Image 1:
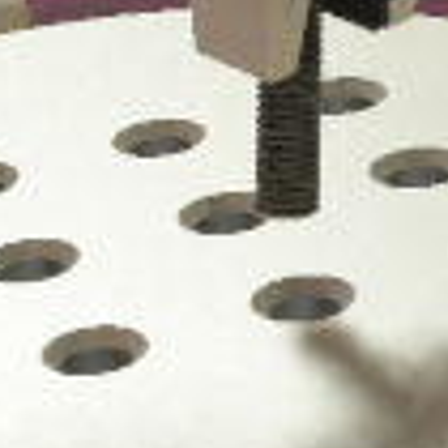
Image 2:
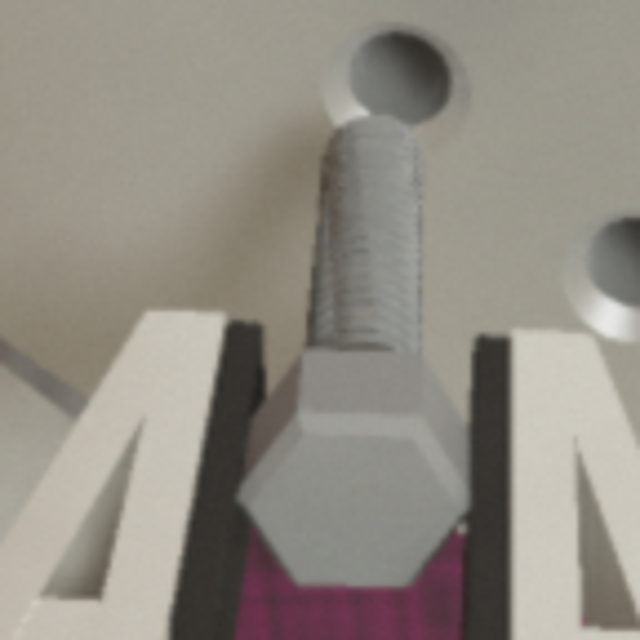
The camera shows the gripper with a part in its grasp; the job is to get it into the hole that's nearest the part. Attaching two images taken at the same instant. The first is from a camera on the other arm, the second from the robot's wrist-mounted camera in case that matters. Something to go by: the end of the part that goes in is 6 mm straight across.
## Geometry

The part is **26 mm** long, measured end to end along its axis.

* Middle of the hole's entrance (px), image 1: [303, 298]
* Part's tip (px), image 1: [286, 210]
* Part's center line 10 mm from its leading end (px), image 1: [288, 101]
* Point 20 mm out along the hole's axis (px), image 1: [282, 92]
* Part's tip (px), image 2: [373, 155]
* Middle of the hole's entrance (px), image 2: [396, 91]
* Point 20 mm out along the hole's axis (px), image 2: [332, 295]
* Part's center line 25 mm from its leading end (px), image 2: [355, 497]
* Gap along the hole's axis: 8.6 mm
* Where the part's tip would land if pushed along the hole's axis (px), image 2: [397, 79]
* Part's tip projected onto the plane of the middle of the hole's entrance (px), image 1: [295, 296]

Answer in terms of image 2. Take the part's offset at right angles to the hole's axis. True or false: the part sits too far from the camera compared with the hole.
False

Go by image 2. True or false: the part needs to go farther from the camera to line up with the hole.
True

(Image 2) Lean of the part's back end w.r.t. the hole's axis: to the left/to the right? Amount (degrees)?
Right, 9°
